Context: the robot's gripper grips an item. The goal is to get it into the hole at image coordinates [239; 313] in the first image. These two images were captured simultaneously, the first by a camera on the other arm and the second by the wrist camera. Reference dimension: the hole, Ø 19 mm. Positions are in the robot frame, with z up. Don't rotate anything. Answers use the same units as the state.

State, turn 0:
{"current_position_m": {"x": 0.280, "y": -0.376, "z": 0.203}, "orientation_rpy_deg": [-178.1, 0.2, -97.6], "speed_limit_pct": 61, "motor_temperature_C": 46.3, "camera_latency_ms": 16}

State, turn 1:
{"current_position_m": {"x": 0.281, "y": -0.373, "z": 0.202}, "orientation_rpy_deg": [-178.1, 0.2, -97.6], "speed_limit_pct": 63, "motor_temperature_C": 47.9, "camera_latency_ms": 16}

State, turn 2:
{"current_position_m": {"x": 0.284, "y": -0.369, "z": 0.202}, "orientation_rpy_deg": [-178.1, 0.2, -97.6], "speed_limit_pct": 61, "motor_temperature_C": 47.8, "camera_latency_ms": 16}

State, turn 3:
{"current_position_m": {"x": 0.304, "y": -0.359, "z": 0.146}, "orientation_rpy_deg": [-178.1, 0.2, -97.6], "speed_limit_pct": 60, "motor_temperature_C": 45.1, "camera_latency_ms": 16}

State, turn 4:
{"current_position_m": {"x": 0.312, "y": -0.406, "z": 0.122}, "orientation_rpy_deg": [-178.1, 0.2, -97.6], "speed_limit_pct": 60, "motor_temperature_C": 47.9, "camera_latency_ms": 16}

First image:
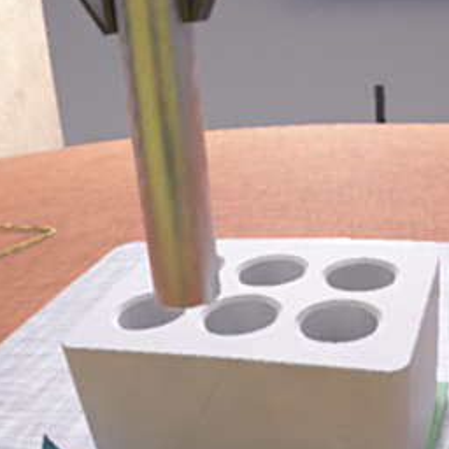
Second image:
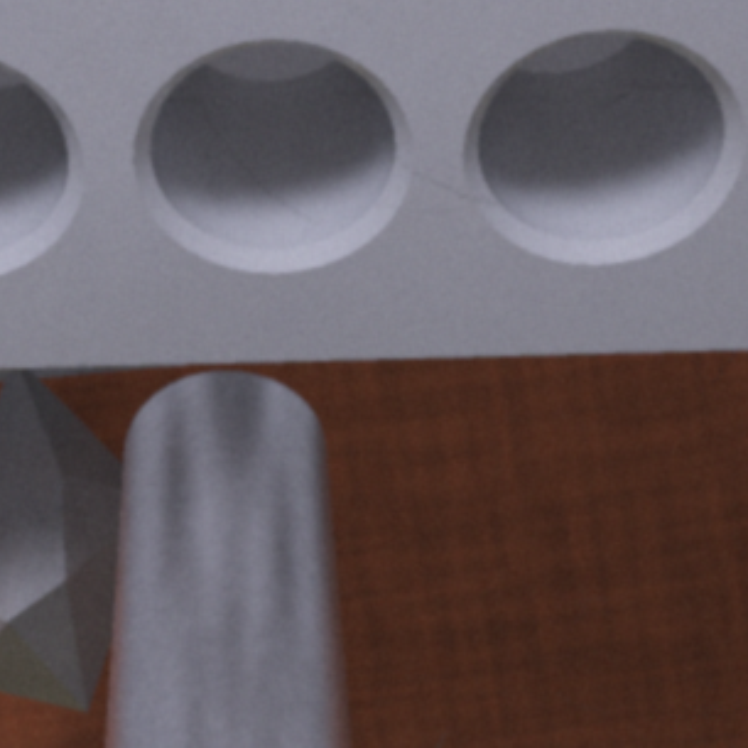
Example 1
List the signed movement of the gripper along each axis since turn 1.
{"x": 0.031, "y": -0.033, "z": -0.080}
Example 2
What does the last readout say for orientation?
[-178.1, 0.2, -97.6]
